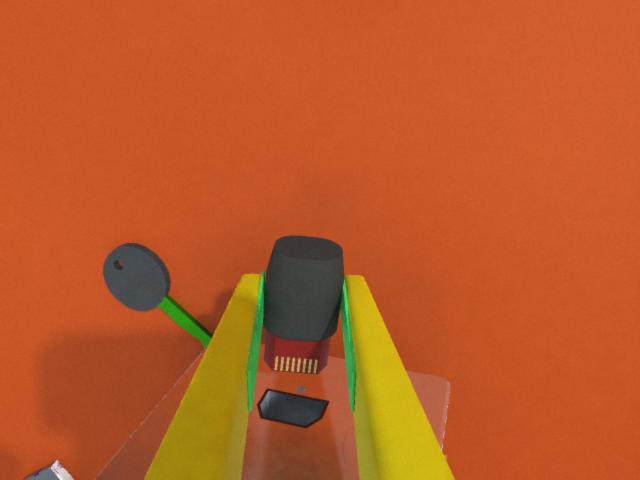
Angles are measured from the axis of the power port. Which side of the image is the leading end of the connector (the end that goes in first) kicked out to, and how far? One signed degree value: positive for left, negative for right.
5°
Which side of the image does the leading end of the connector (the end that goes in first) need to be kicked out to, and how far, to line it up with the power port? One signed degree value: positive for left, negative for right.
-5°
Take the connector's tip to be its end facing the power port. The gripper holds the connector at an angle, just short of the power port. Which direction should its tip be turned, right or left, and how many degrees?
Right, 5 degrees
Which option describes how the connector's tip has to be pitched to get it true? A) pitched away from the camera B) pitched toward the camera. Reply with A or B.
B
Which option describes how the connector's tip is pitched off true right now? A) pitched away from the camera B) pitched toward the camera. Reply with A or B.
A
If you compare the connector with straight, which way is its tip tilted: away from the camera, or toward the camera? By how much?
Away from the camera, 2 degrees
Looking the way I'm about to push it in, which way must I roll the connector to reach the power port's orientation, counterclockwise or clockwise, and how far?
Clockwise, 17°.
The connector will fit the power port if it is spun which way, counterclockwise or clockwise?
clockwise
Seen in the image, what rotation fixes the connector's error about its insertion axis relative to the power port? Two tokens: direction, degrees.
clockwise 17
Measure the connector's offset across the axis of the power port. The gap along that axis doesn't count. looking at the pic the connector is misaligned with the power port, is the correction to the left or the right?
to the left
